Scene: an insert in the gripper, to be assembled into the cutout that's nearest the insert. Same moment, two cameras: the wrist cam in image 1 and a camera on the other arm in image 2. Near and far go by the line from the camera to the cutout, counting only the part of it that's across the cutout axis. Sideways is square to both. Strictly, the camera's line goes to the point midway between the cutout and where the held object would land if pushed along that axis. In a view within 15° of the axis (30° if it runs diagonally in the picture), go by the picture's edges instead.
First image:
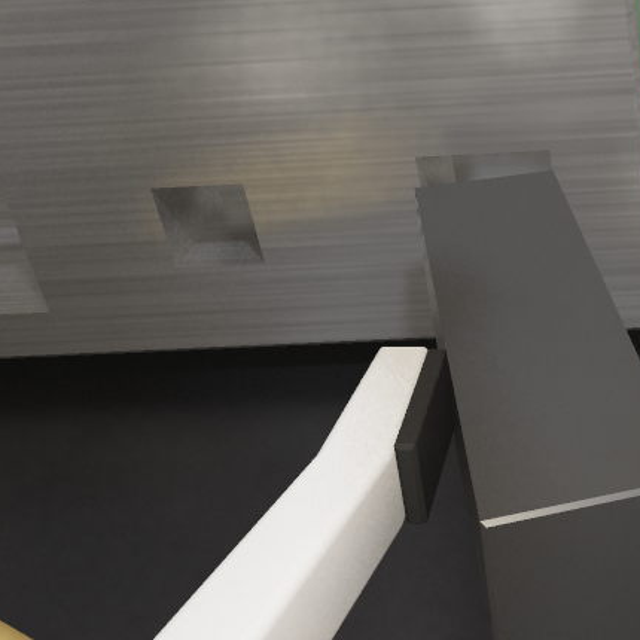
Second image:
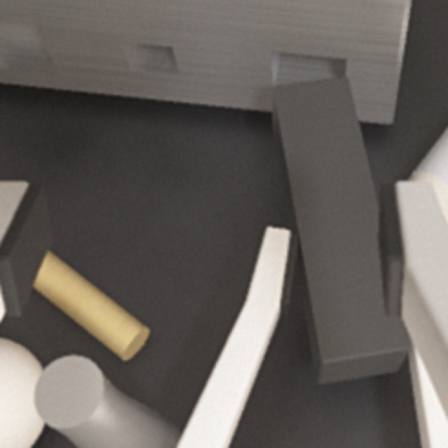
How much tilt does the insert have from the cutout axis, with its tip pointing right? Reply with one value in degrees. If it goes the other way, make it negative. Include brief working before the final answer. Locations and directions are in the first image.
Tip at (490, 238)
50 mm back along its center line: (549, 433)
If it were straight, that would be at (421, 453)
The difference has a component of 115.5 px right
At about 8.63 px/mm, that's 115.5 / 8.63 = 13.4 mm
Its rear end leans asin(13.4 / 50) = 16° that way, so its tip points left
Final answer: -16

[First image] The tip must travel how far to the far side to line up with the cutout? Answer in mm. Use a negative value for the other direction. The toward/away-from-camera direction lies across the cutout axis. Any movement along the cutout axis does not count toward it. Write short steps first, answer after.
The first image: tip at (490, 238), cutout at (491, 213)
The second image: tip at (308, 100), cutout at (308, 75)
Let g be the gap along the axis, d the offset away from the first image's camera, and s the offset to the right in the first image
s ≈ 1.0 mm
In the first image it looks 3.7 mm out along the axis: 0.51 g + 0.86 d = 3.7
In the second image it looks 7.0 mm out along the axis: 0.85 g + 0.5 d + 0.17 s = 7.0
Solving: g = 8.5 mm, d = -0.7 mm
Final answer: +0.7

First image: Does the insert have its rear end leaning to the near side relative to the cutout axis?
Yes

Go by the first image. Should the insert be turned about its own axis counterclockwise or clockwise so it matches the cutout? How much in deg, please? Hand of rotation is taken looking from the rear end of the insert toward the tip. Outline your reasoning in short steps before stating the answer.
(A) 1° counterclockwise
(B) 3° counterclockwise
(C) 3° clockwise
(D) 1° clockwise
Across its tip, its midline runs from (425, 247) to (553, 228)
Matched to the cutout, that would run from (425, 250) to (553, 225)
So it's rolled about 3° clockwise
Final answer: B

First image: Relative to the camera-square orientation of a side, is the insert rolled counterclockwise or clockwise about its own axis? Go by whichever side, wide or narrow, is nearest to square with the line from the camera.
Clockwise
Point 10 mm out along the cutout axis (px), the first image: (481, 244)
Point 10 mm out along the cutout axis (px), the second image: (304, 105)
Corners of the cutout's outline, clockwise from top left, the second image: (270, 50), (346, 58), (344, 98), (273, 90)
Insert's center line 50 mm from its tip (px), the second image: (342, 269)
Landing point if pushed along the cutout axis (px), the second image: (312, 75)
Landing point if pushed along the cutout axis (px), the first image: (498, 212)

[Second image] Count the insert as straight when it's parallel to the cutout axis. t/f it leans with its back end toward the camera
true

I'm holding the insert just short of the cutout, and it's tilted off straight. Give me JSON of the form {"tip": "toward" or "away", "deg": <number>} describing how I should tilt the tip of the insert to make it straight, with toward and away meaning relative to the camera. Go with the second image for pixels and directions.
{"tip": "toward", "deg": 2}
